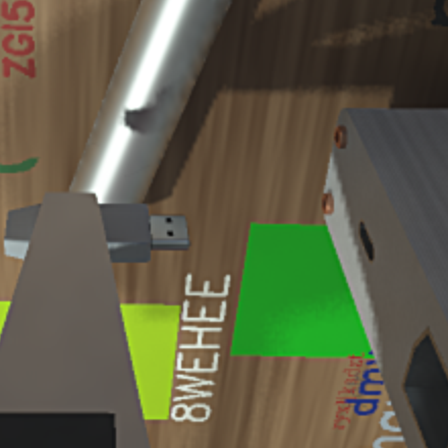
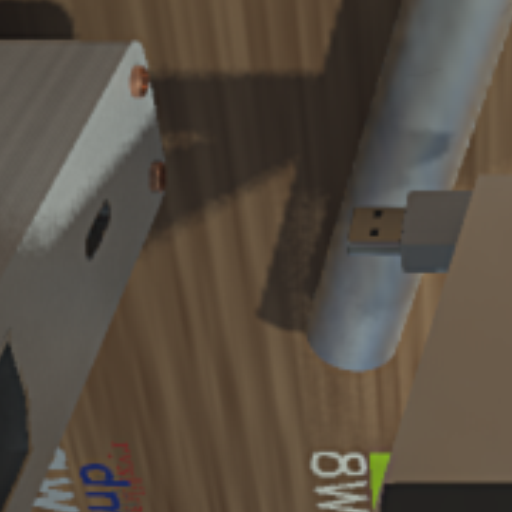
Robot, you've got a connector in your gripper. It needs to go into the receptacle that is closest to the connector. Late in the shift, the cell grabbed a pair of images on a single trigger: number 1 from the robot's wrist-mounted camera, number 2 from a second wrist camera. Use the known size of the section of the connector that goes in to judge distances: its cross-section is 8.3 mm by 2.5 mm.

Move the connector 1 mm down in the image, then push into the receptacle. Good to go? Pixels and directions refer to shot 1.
Yes. It's already straight, so go ahead.

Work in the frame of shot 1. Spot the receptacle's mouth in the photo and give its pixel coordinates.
(366, 241)

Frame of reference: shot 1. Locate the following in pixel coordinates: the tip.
(187, 232)

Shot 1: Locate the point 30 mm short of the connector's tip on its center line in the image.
(21, 232)

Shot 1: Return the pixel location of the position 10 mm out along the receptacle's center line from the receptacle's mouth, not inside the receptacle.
(311, 240)

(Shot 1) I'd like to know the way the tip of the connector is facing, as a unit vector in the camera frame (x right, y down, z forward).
[1.00, 0.00, 0.00]

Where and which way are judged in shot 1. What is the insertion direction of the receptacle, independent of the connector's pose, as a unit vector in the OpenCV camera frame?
[1.00, 0.01, 0.00]

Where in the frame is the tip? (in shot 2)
(351, 230)

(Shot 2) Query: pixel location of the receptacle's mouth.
(98, 229)

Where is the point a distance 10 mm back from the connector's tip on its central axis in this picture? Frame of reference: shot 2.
(428, 230)

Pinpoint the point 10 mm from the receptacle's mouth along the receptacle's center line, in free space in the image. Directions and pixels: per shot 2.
(176, 230)

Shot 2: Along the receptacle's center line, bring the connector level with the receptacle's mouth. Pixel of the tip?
(101, 230)

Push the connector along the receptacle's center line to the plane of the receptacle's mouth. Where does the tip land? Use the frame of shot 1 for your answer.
(365, 234)
